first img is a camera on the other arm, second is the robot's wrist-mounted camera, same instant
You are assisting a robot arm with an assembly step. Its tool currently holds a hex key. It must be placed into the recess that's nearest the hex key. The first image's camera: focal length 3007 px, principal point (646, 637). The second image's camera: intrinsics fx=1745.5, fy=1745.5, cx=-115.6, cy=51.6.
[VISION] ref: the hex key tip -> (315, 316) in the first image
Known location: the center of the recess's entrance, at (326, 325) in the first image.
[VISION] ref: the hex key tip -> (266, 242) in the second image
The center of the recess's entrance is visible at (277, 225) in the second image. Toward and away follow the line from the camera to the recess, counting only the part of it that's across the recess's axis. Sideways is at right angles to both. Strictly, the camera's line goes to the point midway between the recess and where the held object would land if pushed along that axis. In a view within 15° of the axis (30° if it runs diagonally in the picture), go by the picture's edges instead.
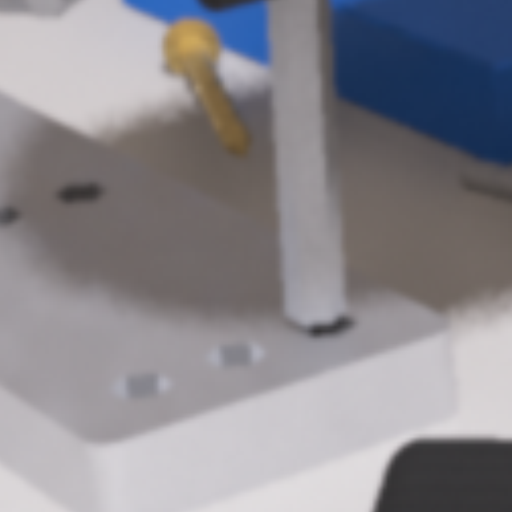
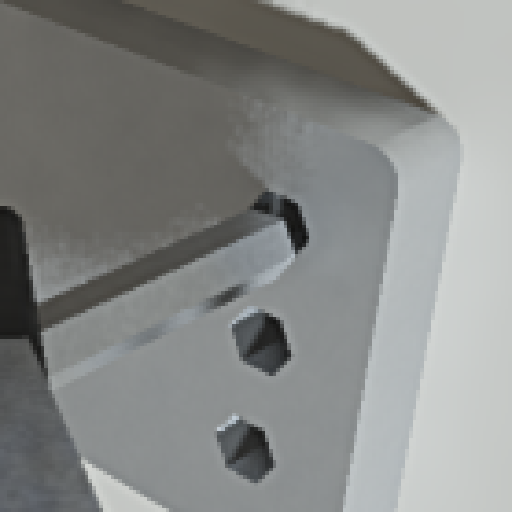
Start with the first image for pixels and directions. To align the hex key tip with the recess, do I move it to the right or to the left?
Right
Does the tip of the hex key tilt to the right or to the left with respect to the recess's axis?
Left
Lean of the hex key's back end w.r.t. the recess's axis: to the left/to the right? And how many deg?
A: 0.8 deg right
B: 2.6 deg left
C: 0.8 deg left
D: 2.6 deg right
D
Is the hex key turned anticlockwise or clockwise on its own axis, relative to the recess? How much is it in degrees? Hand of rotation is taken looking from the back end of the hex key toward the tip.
2.5 deg anticlockwise
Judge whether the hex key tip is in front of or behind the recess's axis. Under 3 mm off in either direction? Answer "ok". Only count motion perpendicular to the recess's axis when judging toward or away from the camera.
ok
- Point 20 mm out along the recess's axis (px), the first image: (306, 129)
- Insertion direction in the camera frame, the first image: [0.04, 0.87, 0.49]
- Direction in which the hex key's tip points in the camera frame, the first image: [0.00, 0.87, 0.49]
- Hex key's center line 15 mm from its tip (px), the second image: (150, 297)
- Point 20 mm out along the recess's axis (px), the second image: (113, 306)
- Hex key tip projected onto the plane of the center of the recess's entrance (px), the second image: (275, 238)
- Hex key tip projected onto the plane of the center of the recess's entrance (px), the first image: (316, 328)
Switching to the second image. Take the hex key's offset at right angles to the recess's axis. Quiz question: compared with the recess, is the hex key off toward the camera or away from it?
Away from it
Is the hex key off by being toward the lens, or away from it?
Away from the lens, 0.8 mm.
